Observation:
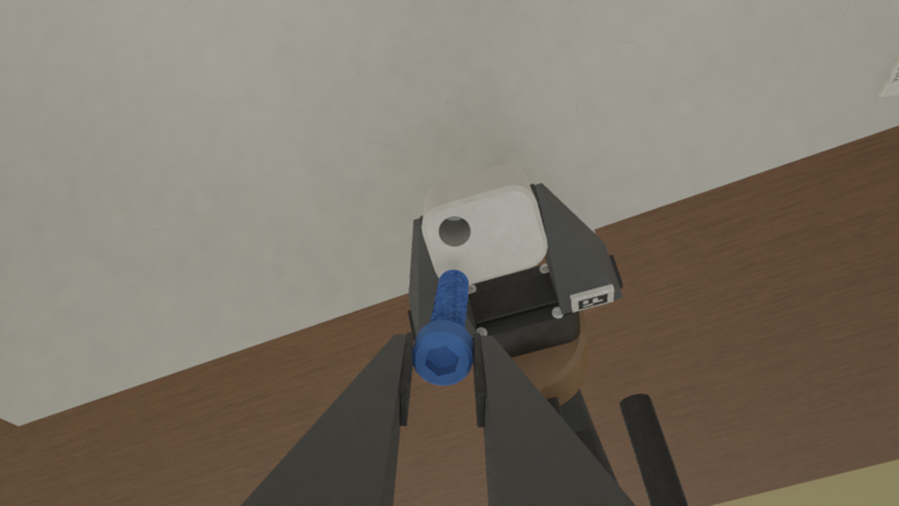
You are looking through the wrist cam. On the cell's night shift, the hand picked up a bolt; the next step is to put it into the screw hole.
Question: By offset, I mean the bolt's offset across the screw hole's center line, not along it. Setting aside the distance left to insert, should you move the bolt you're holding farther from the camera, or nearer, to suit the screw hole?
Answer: Nearer
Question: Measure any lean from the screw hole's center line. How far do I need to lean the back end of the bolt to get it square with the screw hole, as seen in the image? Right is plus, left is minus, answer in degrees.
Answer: 4°
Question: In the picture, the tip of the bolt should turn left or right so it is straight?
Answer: left
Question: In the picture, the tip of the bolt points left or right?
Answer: right
